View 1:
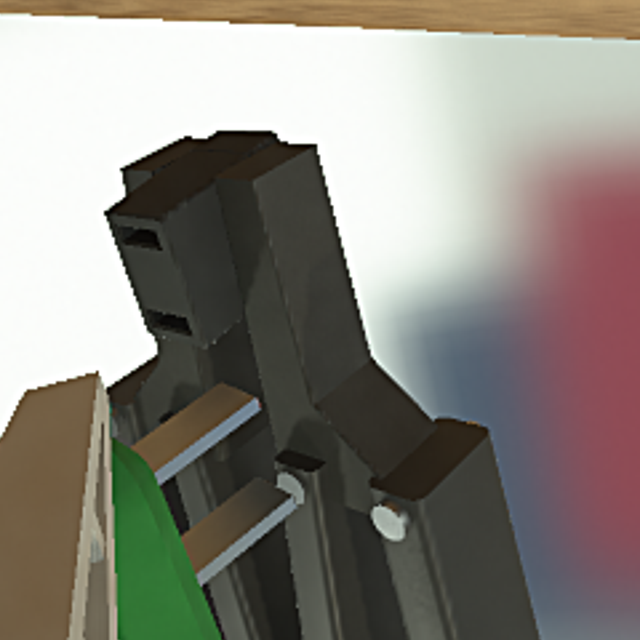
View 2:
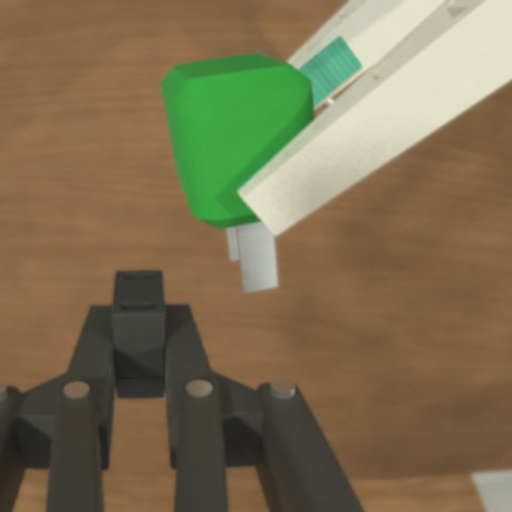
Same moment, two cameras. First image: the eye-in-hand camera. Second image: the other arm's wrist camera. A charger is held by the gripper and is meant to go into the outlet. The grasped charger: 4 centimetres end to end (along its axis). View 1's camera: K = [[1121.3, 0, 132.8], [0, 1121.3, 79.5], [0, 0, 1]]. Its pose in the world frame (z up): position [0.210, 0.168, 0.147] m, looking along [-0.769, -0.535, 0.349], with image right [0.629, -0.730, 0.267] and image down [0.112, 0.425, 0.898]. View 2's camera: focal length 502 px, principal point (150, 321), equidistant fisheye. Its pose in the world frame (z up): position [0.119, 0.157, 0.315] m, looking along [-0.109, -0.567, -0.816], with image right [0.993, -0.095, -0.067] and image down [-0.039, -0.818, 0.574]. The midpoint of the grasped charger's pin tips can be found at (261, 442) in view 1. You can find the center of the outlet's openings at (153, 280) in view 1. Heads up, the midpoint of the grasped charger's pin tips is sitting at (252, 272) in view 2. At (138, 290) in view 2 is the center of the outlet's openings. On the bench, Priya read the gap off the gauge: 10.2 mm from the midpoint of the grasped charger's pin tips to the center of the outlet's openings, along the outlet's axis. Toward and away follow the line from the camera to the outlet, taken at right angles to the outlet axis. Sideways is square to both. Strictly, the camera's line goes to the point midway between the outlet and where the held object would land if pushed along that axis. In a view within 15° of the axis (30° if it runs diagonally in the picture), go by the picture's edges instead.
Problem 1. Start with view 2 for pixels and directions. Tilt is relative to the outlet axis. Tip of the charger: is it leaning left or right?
Right.

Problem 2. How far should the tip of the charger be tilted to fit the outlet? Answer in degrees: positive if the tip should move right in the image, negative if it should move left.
-10°

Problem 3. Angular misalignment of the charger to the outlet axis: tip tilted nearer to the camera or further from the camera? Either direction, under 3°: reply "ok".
ok

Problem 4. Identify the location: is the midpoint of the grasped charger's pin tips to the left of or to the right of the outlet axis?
right

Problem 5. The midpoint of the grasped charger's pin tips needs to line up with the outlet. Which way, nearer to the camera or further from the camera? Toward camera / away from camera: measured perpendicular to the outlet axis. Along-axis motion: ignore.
further

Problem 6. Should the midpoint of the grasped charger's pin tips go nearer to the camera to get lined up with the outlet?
no
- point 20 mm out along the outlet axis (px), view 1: (39, 371)
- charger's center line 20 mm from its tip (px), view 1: (116, 553)
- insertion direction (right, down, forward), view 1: [0.68, -0.42, 0.60]
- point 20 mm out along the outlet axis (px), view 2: (136, 205)
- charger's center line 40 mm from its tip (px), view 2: (225, 64)
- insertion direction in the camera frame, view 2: [0.01, 0.83, 0.56]
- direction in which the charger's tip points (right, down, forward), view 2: [0.19, 0.81, 0.56]
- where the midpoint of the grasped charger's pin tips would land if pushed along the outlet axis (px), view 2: (247, 316)
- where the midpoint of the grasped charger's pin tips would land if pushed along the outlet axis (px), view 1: (314, 388)

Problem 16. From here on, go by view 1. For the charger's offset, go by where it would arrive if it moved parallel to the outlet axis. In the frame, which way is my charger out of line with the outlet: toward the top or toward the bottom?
bottom

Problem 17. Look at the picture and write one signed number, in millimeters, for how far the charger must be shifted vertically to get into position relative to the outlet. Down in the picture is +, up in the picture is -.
-22.2 mm
